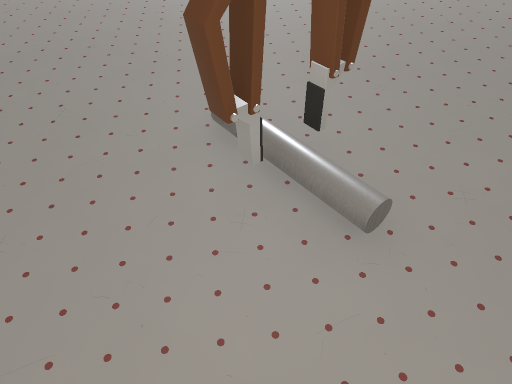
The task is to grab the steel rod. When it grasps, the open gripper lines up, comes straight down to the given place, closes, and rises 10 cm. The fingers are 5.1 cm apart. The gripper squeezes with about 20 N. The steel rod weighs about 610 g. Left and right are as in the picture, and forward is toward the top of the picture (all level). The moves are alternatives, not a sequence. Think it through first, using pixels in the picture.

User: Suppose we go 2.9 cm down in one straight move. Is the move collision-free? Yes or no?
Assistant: Path of the gripper's tip: (284, 140) to (282, 171)
Height above the table: 2.4 cm to -0.5 cm
After 2.4 cm, a finger hits the table at (302, 148).
Answer: No

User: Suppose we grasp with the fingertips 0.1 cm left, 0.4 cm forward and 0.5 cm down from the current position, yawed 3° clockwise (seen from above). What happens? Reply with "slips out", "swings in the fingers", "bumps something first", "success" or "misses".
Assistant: Open fingertips: (253, 156) and (309, 130)
Their height above the table: 1.9 cm
Way in: clear.
The fingers overlap it by 0.6 cm from their tips.
They meet a corner or a slope.
That's too steep for friction to hold.
Answer: slips out

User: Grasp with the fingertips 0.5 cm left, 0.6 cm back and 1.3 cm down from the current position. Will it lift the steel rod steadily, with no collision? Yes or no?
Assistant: Open fingertips: (249, 175) and (303, 146)
Their height above the table: 1.1 cm
Way in: clear.
The fingers overlap it by 1.4 cm from their tips.
Width at the pads: 2.4 cm
Once gripped, the pads press on it head-on.
Weight: about 610 g
Center of mass: (287, 153), 0.0 cm horizontally from the middle of where it's gripped
The pads can hold that.
Answer: Yes

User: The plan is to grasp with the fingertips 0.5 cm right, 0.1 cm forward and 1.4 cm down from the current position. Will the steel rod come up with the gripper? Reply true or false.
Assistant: Open fingertips: (262, 170) and (314, 142)
Their height above the table: 0.9 cm
Way in: clear.
The fingers overlap it by 1.6 cm from their tips.
Width at the pads: 2.4 cm
Once gripped, the pads press on it head-on.
Weight: about 610 g
Center of mass: (287, 153), 0.0 cm horizontally from the middle of where it's gripped
The pads can hold that.
Answer: true

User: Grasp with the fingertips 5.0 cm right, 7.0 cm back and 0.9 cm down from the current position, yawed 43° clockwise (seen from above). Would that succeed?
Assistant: Open fingertips: (331, 224) and (422, 227)
Their height above the table: 1.4 cm
Way in: clear.
The fingers overlap it by 1.1 cm from their tips.
They meet a corner or a slope.
That's too steep for friction to hold.
Answer: No.

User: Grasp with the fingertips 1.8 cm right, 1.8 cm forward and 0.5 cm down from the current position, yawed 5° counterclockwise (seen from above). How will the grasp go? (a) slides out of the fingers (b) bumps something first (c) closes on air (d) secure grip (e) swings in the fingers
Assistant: Open fingertips: (282, 146) and (328, 118)
Their height above the table: 1.9 cm
Way in: a finger hits the steel rod at (290, 143).
Answer: b
